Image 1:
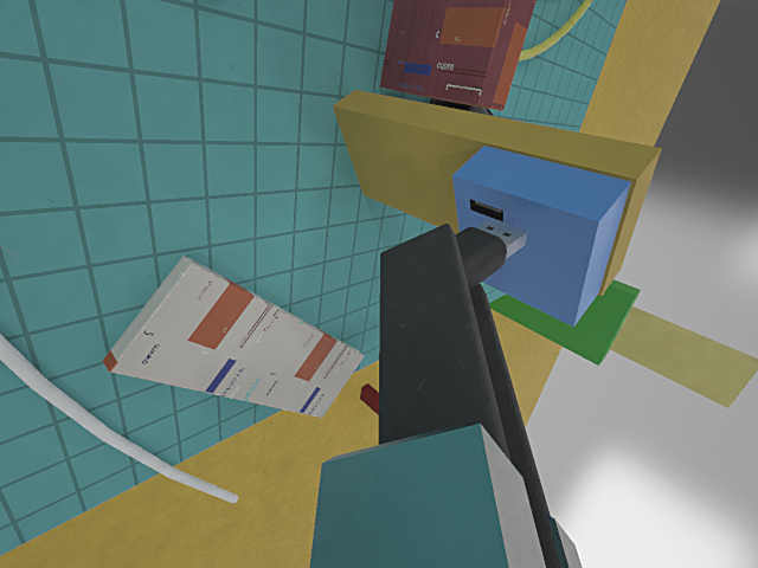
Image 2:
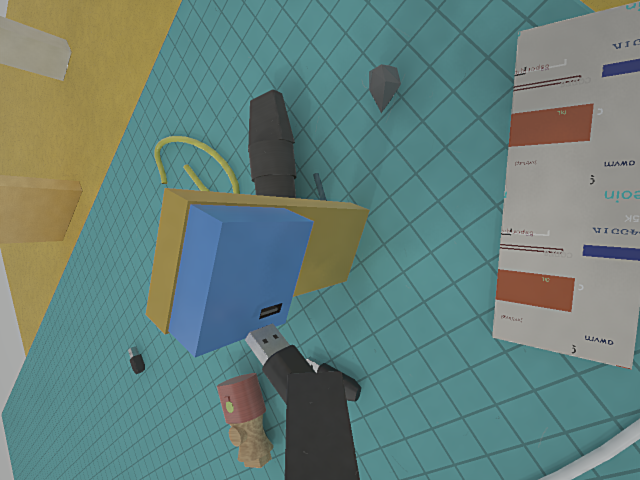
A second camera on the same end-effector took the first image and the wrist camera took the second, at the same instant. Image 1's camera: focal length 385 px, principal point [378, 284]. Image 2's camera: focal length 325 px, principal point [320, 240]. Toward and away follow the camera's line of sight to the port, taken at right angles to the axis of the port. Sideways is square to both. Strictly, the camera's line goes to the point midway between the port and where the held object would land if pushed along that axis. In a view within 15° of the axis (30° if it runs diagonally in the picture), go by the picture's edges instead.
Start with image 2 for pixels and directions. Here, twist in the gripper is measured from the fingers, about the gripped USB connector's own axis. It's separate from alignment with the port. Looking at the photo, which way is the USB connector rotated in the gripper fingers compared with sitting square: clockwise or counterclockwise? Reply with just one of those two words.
clockwise
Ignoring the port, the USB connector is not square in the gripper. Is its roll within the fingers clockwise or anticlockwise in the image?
Clockwise
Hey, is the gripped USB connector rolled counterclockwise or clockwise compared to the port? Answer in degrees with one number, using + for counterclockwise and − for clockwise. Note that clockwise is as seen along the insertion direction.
1
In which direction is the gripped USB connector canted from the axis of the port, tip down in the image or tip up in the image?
up
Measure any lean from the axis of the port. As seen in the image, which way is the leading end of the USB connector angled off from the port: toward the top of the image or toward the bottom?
top
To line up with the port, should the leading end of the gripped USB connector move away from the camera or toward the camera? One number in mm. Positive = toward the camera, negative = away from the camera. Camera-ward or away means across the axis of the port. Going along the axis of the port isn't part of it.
-8
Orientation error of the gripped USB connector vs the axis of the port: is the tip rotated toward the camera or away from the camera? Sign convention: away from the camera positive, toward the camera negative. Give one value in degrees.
-11
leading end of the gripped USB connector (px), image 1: [508, 231]
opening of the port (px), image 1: [486, 210]
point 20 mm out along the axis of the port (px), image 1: [447, 250]
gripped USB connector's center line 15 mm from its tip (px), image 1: [477, 251]
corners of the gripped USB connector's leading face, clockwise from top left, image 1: [491, 217], [528, 231], [525, 245], [489, 231]
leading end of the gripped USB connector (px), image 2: [259, 331]
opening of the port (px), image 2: [271, 310]
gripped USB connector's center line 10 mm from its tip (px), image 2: [274, 352]
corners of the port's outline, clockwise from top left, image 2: [261, 309], [282, 302], [280, 312], [258, 319]
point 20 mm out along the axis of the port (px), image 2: [307, 336]
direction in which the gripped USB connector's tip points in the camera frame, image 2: [-0.64, -0.64, 0.42]
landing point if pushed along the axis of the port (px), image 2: [247, 322]
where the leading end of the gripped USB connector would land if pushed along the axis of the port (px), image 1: [520, 217]
